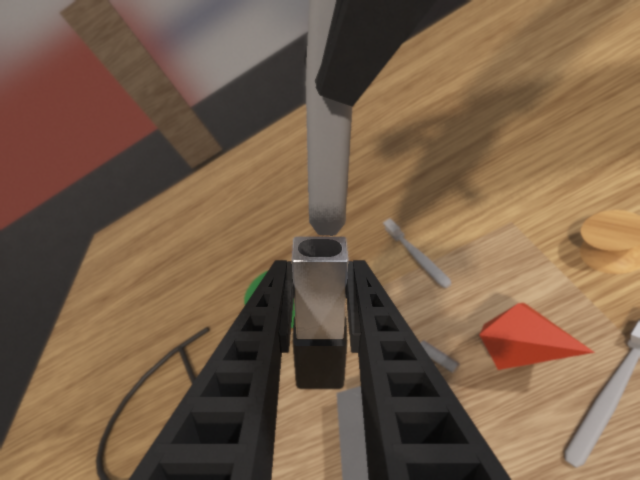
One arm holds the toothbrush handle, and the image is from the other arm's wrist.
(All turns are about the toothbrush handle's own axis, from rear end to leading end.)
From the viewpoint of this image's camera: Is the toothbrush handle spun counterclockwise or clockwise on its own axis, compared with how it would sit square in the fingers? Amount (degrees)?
13 degrees clockwise
